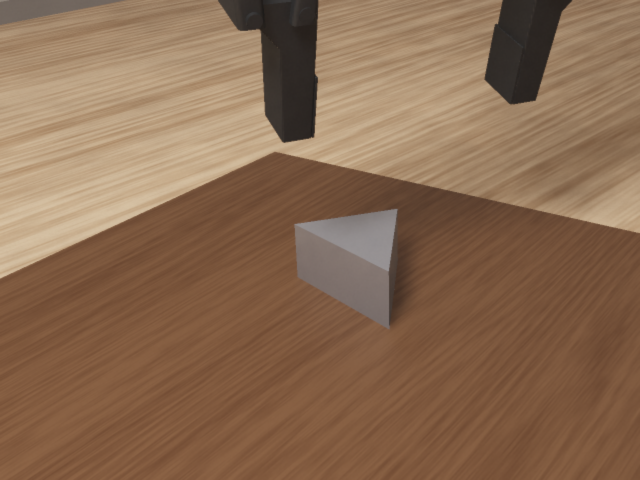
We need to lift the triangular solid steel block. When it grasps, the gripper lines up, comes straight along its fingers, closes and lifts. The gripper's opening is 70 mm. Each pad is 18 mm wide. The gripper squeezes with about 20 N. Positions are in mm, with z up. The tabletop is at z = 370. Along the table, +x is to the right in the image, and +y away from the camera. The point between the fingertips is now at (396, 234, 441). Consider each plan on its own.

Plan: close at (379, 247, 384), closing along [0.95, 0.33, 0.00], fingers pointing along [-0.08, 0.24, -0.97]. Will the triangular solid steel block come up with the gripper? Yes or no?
Yes

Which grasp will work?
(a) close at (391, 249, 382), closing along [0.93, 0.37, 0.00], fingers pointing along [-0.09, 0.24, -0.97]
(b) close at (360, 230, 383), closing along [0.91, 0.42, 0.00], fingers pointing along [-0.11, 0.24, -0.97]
(a)

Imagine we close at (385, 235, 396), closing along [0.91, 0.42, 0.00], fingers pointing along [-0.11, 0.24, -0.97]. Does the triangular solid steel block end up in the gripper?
No.

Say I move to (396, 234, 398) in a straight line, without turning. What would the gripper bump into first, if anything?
Nothing

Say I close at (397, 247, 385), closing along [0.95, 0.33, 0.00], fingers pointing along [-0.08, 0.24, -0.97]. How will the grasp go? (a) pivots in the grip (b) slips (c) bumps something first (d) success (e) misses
d
